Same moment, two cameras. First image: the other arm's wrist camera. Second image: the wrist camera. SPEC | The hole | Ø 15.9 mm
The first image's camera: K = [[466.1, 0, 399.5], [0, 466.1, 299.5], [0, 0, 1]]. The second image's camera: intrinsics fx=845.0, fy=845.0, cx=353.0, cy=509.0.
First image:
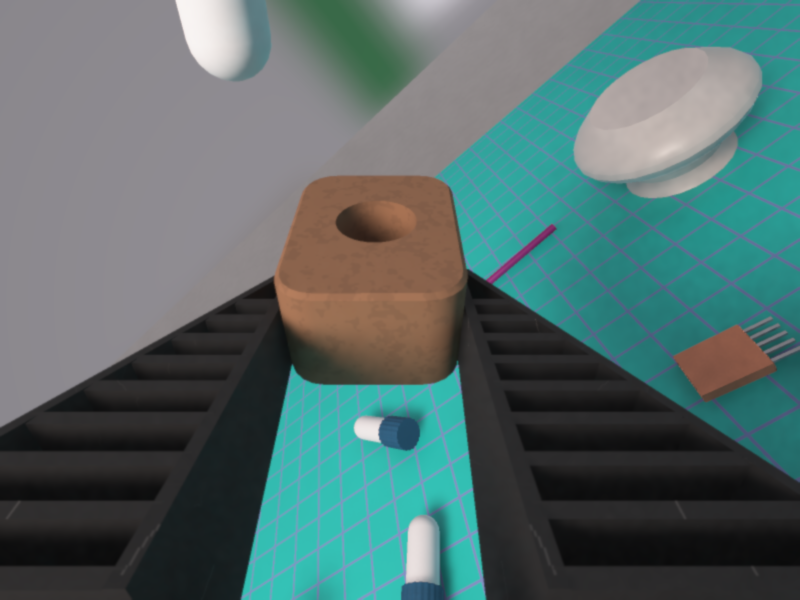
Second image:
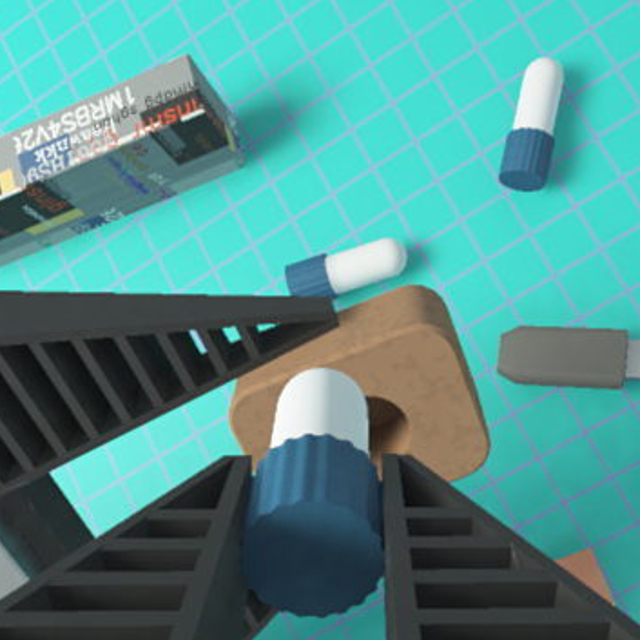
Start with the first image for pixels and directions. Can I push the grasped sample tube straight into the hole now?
No. Shift the grasped sample tube 21.0 mm to the right and 5.4 mm toward the viewer. Then slide it straight in.
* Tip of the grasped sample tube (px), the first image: [238, 79]
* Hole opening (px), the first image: [376, 220]
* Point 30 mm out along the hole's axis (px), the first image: [369, 49]
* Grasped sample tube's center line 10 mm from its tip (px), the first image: [223, 7]
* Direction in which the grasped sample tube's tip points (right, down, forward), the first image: [0.00, 0.77, 0.64]
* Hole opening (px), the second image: [367, 434]
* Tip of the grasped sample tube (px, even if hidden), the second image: [323, 393]
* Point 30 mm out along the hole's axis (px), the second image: [370, 527]
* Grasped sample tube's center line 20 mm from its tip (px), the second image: [319, 463]
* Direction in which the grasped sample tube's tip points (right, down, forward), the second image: [0.00, -0.55, 0.83]
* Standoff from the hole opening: 25.4 mm
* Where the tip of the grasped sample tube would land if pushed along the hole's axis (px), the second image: [328, 328]
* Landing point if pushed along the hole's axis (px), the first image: [266, 216]
